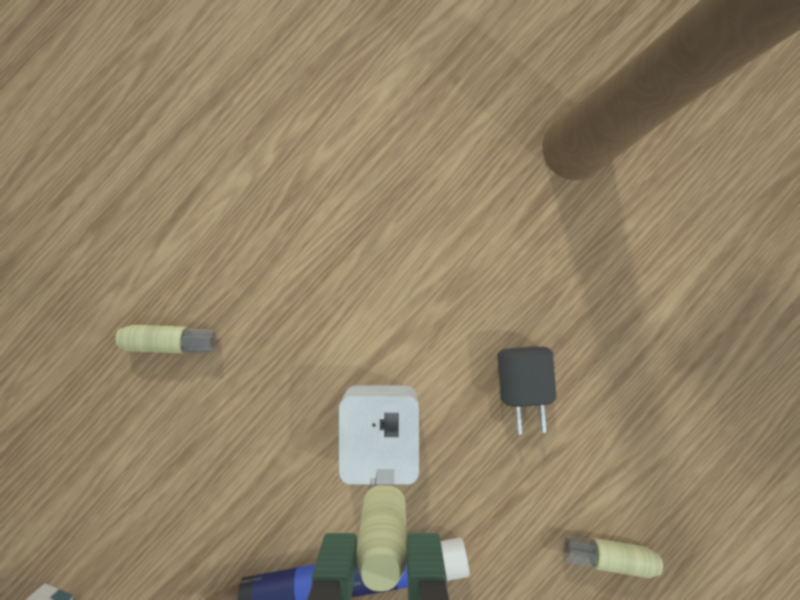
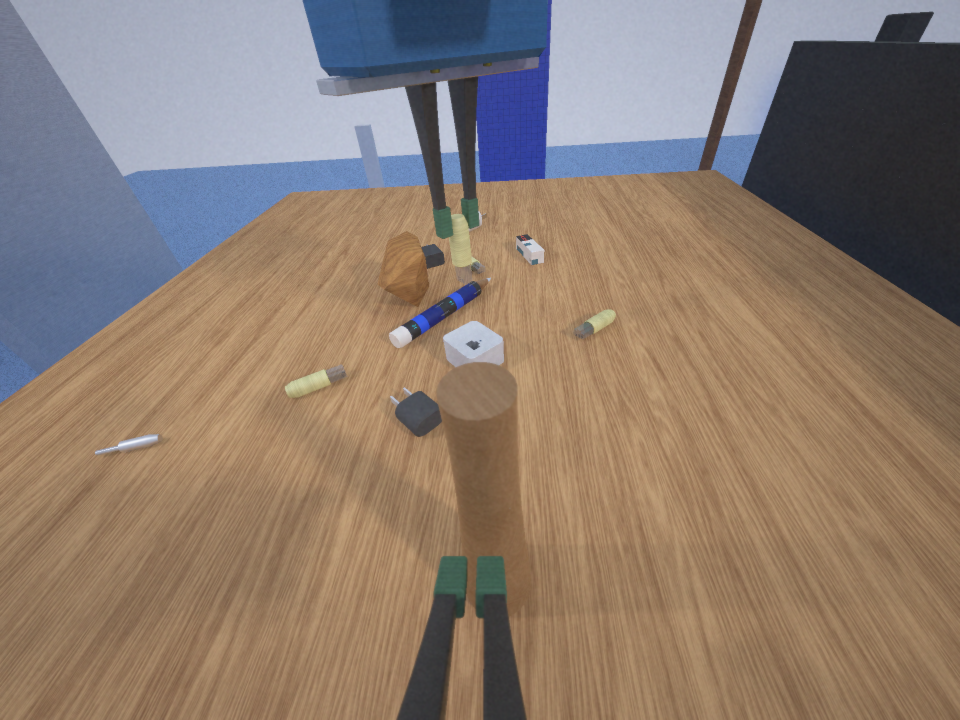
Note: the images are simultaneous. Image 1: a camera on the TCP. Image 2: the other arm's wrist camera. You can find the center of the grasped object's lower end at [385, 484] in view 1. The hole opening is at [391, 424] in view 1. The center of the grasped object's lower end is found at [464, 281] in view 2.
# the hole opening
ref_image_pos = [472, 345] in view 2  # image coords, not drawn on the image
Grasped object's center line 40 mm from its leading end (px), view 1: [381, 549]
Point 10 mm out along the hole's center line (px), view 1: [391, 431]
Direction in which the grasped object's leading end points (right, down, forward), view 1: [0.00, -0.03, 1.00]
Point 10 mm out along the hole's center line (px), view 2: [471, 336]
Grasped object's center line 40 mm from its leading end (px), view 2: [458, 230]
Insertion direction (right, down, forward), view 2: [0.06, 0.76, 0.65]
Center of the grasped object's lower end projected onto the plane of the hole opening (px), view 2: [471, 342]
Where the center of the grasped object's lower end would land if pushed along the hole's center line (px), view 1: [388, 431]
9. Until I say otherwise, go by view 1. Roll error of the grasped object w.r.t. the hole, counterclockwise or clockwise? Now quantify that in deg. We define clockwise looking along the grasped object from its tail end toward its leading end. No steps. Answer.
0 deg
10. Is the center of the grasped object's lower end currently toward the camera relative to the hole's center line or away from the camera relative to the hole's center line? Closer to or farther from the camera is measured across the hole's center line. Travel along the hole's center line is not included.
Away
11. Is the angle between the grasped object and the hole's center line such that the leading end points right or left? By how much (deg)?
0 deg
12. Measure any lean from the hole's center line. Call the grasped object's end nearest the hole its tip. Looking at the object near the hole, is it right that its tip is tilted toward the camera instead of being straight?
Yes
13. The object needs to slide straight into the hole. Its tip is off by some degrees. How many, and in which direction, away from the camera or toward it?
2 degrees, toward the camera.
